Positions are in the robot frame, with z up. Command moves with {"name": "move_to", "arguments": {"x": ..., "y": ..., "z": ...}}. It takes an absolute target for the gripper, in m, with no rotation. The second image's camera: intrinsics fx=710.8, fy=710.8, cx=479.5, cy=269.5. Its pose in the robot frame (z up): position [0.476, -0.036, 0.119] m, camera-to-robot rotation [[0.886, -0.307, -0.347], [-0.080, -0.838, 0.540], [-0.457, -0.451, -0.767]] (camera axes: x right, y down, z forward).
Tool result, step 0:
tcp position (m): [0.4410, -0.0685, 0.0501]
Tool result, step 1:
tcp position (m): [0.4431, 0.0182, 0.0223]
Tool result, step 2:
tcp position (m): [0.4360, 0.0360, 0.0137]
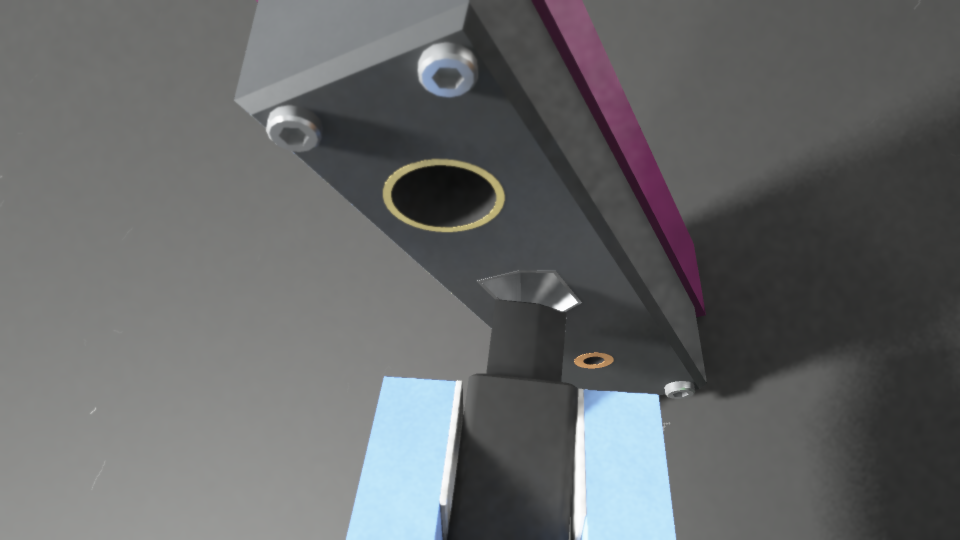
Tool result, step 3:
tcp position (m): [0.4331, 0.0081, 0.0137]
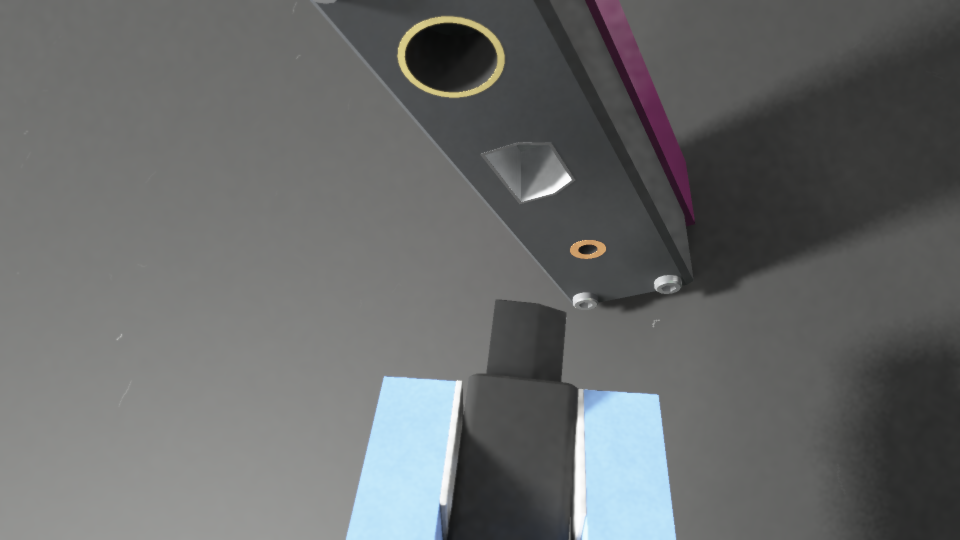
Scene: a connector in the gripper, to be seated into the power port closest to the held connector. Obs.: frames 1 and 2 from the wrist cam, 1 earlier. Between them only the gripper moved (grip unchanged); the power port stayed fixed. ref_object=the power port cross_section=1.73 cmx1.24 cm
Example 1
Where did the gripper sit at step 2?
[0.4360, 0.0360, 0.0137]
